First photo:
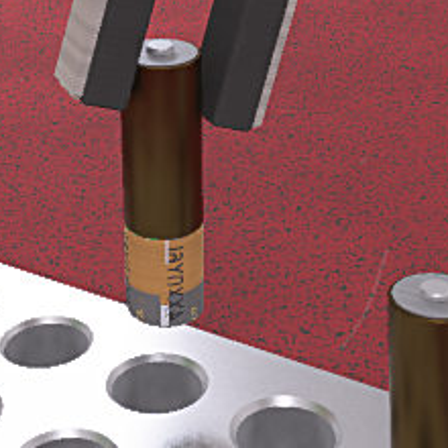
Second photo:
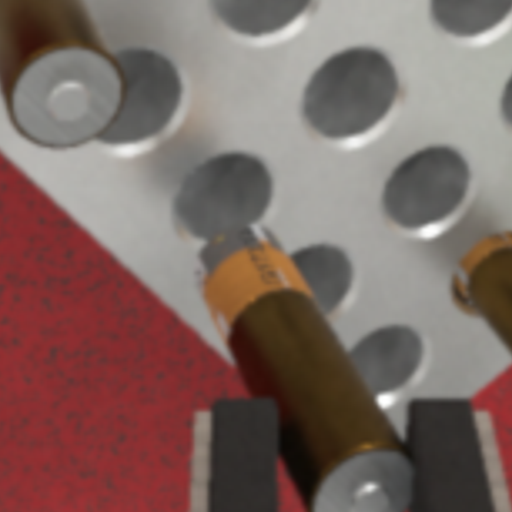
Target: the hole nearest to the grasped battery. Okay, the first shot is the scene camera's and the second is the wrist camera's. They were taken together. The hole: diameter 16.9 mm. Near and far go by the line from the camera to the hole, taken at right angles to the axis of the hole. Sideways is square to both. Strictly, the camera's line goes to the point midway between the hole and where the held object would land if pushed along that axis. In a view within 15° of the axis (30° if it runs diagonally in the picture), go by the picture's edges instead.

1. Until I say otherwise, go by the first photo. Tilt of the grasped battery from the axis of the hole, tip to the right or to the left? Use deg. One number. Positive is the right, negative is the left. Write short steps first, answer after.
Tip at (165, 306)
50 mm back along its center line: (160, 51)
If it were straight, that would be at (147, 47)
The difference has a component of 12.0 px to the right
At about 5.78 px/mm, that's 12.0 / 5.78 = 2.1 mm
Its back end leans asin(2.1 / 50) = 2° that way, so its tip points to the left
So: -2
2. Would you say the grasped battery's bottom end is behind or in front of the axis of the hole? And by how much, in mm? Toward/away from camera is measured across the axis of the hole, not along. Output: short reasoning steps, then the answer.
The first photo: tip at (165, 306), hole at (156, 382)
The second photo: tip at (237, 263), hole at (227, 201)
Let g be the gap along the axis, d the offset away from the first photo's camera, and s the offset to the right in the first photo
s ≈ 2.5 mm
In the first photo it looks 12.9 mm out along the axis: 0.83 g + 0.55 d = 12.9
In the second photo it looks -3.3 mm across the axis (right is positive): -0.67 d - 0.74 s = -3.3
Solving: g = 14.1 mm, d = 2.2 mm
So: Behind, 2.2 mm
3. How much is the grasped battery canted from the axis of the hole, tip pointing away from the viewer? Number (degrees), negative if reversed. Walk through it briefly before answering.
Tip at (165, 306)
50 mm back along its center line: (160, 51)
If it were straight, that would be at (147, 47)
The difference has a component of 4.5 px toward the viewer
At about 1.78 px/mm, that's 4.5 / 1.78 = 2.5 mm
Its back end leans asin(2.5 / 50) = 3° that way, so its tip points away from the viewer
So: 3
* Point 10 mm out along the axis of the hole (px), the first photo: (153, 333)
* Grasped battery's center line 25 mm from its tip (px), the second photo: (293, 364)
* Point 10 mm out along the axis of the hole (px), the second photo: (247, 237)
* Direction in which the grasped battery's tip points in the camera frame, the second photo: [-0.31, -0.34, 0.89]
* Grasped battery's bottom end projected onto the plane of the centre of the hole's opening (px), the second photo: (209, 211)
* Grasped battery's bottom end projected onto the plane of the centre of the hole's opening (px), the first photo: (169, 374)
